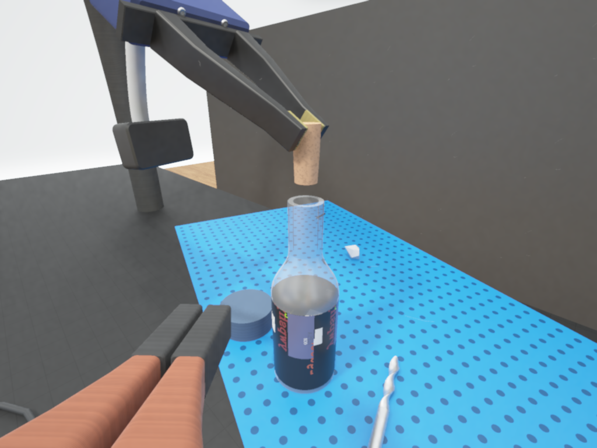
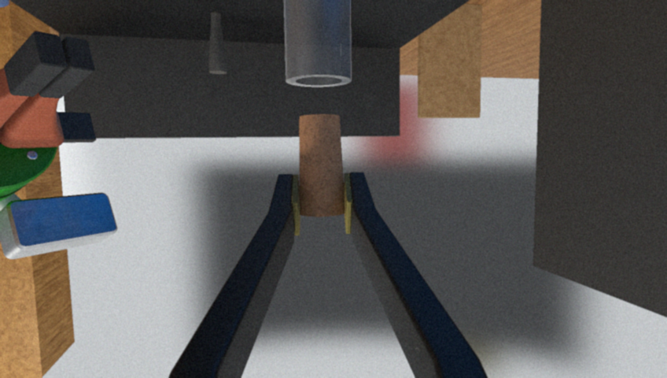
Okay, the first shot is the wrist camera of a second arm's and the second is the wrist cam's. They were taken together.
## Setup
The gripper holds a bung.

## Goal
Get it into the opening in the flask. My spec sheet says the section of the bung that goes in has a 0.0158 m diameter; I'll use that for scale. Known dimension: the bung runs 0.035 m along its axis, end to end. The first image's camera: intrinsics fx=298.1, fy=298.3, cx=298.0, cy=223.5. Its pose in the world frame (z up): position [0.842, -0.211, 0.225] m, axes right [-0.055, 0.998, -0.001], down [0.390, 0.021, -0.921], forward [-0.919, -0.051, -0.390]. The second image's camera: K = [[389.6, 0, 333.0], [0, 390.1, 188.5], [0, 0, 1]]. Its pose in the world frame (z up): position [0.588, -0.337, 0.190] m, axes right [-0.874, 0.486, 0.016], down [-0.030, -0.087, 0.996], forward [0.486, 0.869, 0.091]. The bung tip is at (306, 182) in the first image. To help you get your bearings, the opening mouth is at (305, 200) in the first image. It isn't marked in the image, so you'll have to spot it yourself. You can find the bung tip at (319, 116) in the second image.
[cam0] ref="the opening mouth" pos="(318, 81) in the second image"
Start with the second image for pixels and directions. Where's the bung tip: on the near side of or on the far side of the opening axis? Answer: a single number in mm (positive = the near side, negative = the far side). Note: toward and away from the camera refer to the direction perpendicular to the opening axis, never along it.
0.0
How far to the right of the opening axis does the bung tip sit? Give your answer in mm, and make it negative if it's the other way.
0.0
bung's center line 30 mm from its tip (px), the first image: (306, 132)
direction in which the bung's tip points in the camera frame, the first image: [0.00, 0.92, 0.38]
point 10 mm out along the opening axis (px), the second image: (319, 109)
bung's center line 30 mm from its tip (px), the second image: (321, 199)
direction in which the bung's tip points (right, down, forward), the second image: [-0.03, -1.00, -0.09]
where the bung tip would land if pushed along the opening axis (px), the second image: (318, 81)
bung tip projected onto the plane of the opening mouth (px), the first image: (305, 200)
